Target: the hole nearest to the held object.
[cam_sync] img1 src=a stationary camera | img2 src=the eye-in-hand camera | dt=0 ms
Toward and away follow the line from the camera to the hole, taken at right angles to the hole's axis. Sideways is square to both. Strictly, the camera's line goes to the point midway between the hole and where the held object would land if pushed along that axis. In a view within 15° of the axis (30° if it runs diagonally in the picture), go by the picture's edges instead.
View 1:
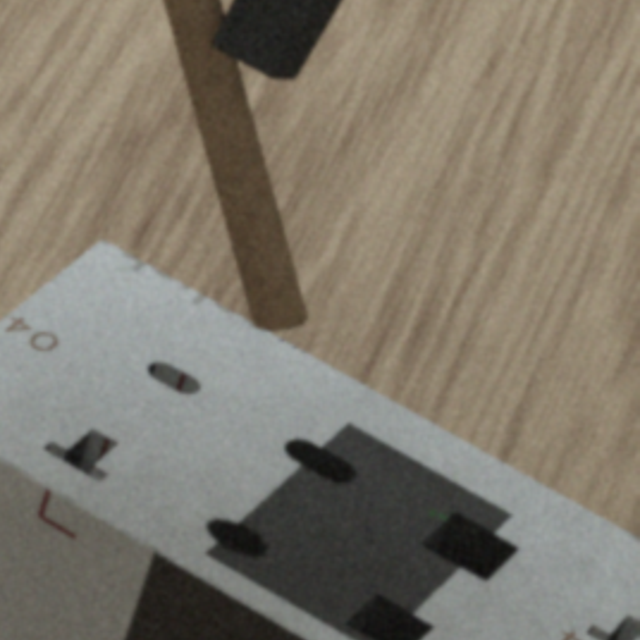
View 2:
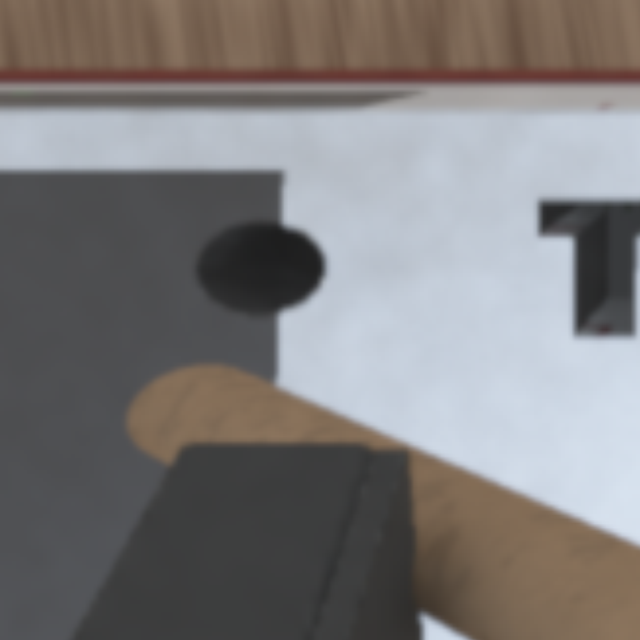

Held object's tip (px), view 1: [281, 324]
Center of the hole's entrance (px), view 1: [237, 536]
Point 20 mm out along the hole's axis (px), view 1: [280, 413]
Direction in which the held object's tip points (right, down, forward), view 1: [0.31, 0.90, 0.31]
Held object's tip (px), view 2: [196, 411]
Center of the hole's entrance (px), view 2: [260, 268]
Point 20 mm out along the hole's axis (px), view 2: [162, 313]
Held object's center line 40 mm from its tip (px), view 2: [534, 582]
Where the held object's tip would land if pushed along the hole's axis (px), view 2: [333, 326]
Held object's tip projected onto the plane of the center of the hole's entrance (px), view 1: [218, 505]
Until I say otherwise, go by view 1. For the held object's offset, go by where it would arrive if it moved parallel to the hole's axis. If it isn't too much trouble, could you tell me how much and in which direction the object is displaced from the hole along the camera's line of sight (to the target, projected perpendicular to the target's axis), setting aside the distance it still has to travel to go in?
4.9 mm away from the camera
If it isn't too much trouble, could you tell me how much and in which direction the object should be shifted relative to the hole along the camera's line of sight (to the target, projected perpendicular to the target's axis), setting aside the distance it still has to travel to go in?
4.9 mm toward the camera
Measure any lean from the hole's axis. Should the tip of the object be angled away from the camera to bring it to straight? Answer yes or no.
yes
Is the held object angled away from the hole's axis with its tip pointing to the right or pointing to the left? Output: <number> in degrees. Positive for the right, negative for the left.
32
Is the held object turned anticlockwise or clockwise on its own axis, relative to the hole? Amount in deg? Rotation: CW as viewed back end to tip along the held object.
0 degrees
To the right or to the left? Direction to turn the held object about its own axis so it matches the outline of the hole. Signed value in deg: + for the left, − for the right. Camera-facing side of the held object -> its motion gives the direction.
0
